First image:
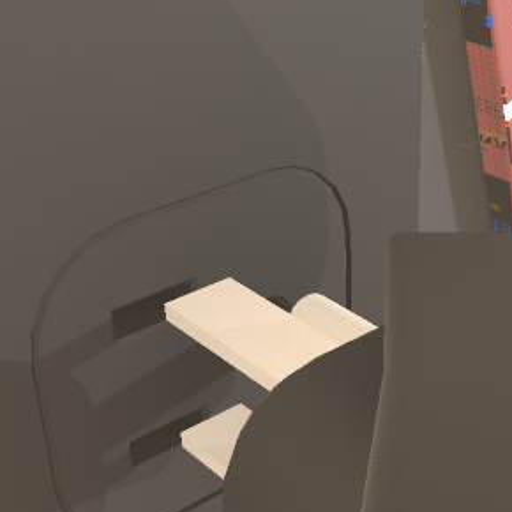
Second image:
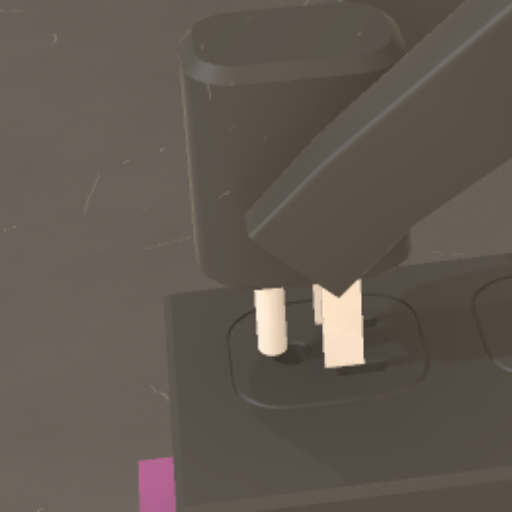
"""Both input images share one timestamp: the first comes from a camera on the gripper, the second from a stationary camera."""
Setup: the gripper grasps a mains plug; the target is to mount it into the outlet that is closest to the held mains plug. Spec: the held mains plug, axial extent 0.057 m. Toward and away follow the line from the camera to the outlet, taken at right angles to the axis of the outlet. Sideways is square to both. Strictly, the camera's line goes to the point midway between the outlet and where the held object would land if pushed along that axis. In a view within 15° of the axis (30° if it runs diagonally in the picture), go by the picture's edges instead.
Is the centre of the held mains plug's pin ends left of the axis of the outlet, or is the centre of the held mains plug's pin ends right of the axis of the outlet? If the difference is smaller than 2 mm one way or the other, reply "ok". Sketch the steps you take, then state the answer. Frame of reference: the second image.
Tip at (308, 345), outlet at (326, 348)
Gap along the axis ≈ 1.6 mm
Pushed straight in, it lands at (309, 354)
Its miss has a component of 18.0 px left
Scale that way ≈ 6.02 px/mm
Offset = 18.0 / 6.02 = 3.0 mm
So: Left
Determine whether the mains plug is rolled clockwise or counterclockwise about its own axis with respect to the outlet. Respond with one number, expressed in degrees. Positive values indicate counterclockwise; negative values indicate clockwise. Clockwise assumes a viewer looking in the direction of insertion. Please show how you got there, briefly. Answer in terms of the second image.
Across its tip, its midline runs from (259, 351) to (357, 340)
Matched to the outlet, that would run from (259, 350) to (357, 341)
So it's rolled about 1° counterclockwise
So: +1
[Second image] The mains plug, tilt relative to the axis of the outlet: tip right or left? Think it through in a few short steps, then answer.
Tip at (308, 345)
50 mm back along its center line: (292, 76)
If it were straight, that would be at (281, 78)
The difference has a component of 11.2 px right
At about 6.44 px/mm, that's 11.2 / 6.44 = 1.7 mm
Its rear end leans asin(1.7 / 50) = 2° that way, so its tip points left
So: Left
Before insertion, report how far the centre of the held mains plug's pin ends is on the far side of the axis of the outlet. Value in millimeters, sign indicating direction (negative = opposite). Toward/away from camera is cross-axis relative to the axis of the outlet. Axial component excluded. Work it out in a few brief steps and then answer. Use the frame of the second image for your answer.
The second image: tip at (308, 345), outlet at (326, 348)
The first image: tip at (252, 339), outlet at (213, 354)
Let g be the gap along the axis, d the offset away from the second image's camera, and s the offset to the right in the second image
s ≈ -3.0 mm
In the second image it looks 0.7 mm out along the axis: 0.82 g + 0.57 d = 0.7
In the first image it looks -2.9 mm across the axis (down is positive): 0.71 d + 0.7 s = -2.9
Solving: g = 1.6 mm, d = -1.1 mm
So: -1.1
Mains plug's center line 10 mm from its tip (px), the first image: (326, 388)
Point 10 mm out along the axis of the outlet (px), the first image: (288, 402)
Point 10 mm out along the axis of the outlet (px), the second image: (321, 298)
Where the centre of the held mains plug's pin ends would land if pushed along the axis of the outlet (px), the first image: (240, 332)
